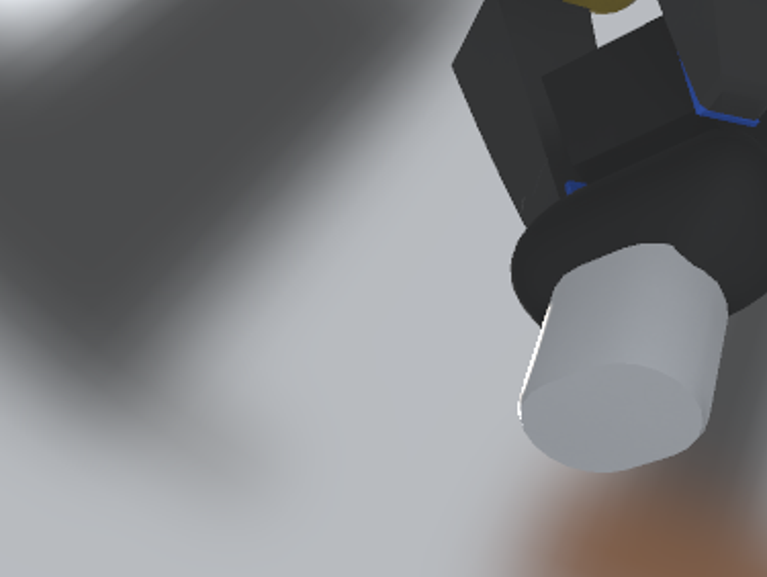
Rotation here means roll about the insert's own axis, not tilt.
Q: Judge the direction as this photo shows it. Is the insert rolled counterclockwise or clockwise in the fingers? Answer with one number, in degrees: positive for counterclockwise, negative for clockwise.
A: -28

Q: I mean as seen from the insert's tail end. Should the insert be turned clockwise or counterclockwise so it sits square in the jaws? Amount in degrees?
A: clockwise, 28°
